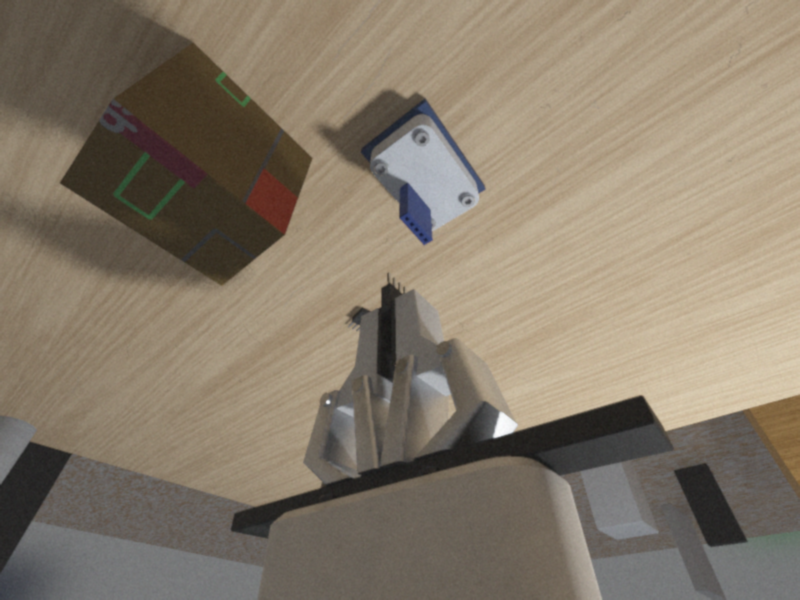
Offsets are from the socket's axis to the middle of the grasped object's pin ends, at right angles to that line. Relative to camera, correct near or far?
Near
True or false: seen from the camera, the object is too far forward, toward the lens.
False
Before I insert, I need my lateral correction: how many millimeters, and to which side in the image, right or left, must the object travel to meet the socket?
7 mm, right
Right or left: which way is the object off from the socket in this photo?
It's off to the left.
